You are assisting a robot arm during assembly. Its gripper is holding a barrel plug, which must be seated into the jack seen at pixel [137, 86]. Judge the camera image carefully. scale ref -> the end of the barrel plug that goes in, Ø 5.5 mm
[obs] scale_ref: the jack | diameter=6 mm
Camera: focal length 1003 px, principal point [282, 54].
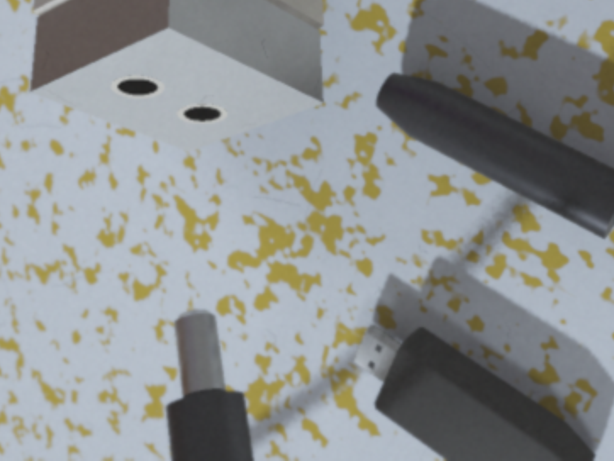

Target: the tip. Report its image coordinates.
[194, 313]
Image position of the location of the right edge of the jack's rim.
[158, 87]
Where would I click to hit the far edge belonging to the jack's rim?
[138, 95]
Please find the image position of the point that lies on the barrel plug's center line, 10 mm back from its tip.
[204, 392]
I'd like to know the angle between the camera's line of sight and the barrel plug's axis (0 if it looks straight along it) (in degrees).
74
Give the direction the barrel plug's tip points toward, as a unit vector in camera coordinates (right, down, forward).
[-0.17, -0.85, 0.49]
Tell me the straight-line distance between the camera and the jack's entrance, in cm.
14.9 cm
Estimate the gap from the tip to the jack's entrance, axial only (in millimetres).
34.2
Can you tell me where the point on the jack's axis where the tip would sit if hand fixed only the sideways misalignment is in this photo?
[128, 321]
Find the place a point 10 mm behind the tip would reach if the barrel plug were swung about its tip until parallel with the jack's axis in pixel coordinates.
[193, 394]
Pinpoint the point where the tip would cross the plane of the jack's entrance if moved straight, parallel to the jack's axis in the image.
[196, 76]
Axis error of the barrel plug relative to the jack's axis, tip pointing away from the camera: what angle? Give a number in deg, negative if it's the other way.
4
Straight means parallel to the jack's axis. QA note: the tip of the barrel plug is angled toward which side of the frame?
Left
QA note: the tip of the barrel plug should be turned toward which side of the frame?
Right
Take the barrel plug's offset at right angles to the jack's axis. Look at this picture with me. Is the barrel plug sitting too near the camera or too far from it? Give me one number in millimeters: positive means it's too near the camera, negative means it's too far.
+4.1 mm
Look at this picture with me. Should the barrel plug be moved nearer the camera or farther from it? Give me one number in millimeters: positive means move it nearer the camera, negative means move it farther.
-4.1 mm
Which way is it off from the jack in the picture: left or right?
Right
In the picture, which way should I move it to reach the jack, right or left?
left
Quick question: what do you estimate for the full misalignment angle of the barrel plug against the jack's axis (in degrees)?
8
